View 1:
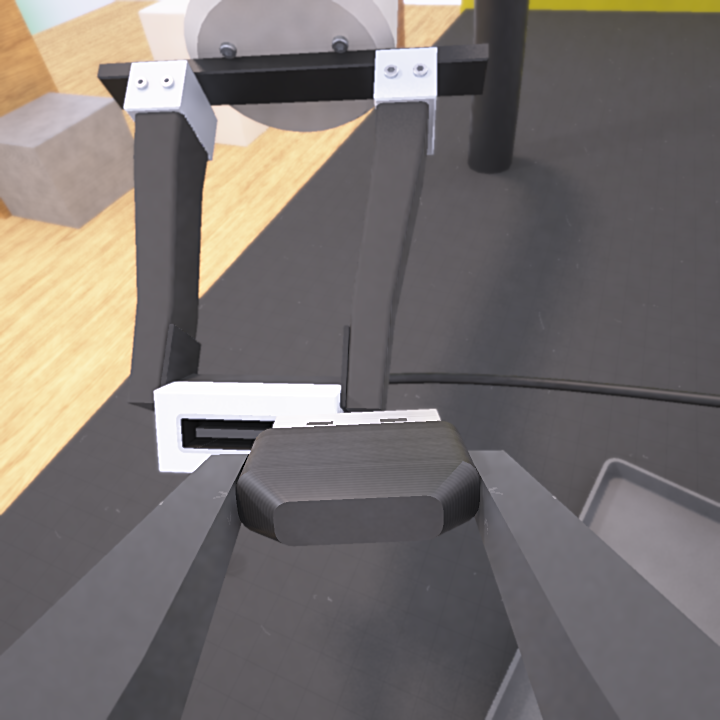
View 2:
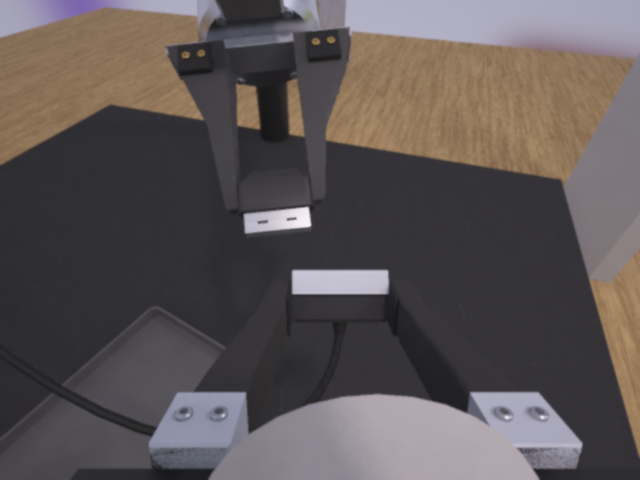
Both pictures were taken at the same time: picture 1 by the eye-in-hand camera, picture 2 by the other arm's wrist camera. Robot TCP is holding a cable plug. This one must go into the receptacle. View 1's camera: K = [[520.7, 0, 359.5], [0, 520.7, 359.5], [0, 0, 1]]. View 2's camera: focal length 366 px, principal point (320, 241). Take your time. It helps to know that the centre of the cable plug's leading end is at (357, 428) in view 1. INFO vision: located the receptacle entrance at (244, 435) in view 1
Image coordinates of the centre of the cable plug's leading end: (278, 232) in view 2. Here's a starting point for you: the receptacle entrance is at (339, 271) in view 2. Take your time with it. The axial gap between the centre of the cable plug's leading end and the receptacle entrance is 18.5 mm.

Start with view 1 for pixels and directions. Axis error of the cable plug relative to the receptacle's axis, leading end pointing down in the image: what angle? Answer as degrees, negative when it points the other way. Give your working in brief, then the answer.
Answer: Leading end at (357, 428)
30 mm back along its center line: (358, 516)
If it were straight, that would be at (332, 491)
The difference has a component of 24.4 px down in the image
At about 6.7 px/mm, that's 24.4 / 6.7 = 3.6 mm
Its back end leans asin(3.6 / 30) = 7° that way, so its leading end points up in the image
So: -7
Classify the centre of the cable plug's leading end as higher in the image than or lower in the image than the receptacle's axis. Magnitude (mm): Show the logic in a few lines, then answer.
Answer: Leading end at (357, 428), receptacle at (244, 435)
Gap along the axis ≈ 18.5 mm
Pushed straight in, it lands at (366, 404)
Its miss has a component of 34.2 px up in the image
Scale that way ≈ 4.11 px/mm
Offset = 34.2 / 4.11 = 8.3 mm
So: Higher, 8.3 mm
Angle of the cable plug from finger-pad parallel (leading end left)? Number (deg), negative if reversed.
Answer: 0
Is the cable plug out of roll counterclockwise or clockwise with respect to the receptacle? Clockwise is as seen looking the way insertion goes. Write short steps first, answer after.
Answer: Across its leading end, its midline runs from (278, 432) to (436, 424)
Matched to the receptacle, that would run from (277, 429) to (436, 427)
So it's rolled about 2° counterclockwise
So: Counterclockwise
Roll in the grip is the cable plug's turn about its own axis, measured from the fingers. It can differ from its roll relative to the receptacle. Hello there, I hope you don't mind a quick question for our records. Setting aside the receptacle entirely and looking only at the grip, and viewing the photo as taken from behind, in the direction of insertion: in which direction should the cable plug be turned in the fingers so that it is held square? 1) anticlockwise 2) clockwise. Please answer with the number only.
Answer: 2
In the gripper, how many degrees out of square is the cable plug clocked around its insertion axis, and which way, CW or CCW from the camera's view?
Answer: 2° CCW
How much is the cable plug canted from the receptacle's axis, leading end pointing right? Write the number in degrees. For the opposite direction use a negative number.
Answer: -7
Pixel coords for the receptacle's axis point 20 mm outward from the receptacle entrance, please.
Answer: (212, 465)
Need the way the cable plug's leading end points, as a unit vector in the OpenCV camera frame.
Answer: [-0.01, -0.29, 0.96]
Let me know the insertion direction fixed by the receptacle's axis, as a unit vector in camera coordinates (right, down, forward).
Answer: [0.11, -0.17, 0.98]
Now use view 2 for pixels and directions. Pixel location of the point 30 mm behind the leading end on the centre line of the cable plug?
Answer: (273, 175)
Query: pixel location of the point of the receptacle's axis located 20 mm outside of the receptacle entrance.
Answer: (338, 232)
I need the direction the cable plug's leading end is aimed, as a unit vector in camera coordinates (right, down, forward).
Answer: [0.12, 0.95, -0.27]
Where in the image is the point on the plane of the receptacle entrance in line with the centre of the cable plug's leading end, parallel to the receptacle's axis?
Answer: (278, 270)
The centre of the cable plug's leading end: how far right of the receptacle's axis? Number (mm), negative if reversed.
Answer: -29.7
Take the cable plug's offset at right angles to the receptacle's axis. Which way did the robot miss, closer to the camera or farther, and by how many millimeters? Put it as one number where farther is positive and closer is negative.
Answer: -7.3 mm
